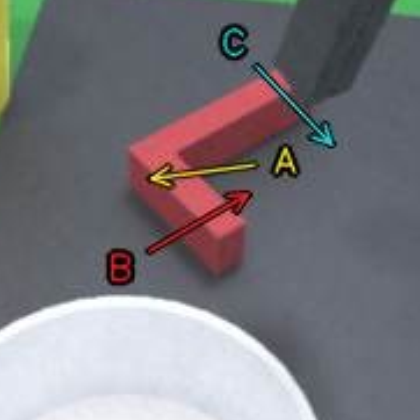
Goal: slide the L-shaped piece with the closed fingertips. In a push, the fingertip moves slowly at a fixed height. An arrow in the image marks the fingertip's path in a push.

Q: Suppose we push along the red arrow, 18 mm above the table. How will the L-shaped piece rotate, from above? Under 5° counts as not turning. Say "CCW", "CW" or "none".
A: CCW

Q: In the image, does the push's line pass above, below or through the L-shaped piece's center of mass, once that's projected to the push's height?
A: Below it

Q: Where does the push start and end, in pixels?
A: From (148, 251) to (247, 194)
